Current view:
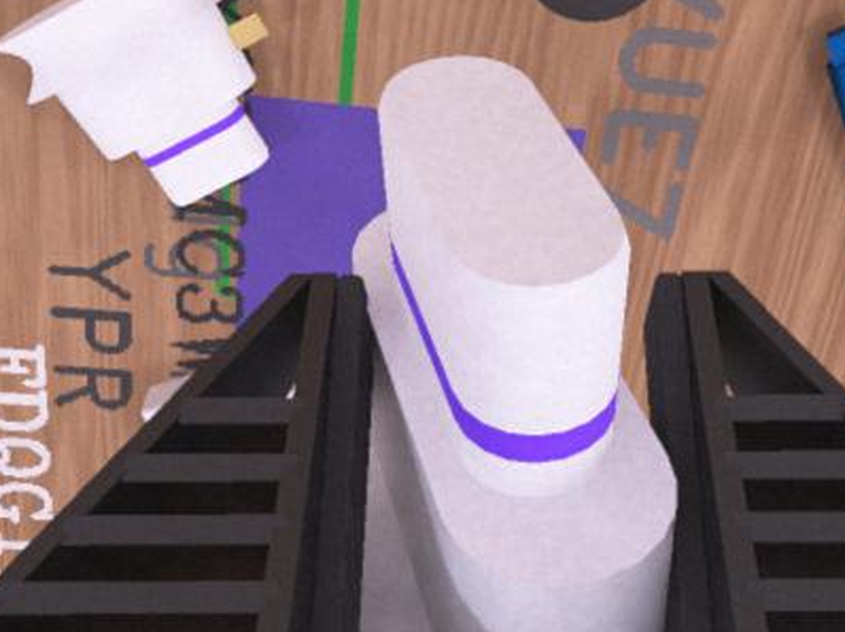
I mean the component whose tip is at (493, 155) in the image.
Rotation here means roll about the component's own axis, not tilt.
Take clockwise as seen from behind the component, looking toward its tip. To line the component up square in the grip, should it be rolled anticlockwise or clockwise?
Anticlockwise
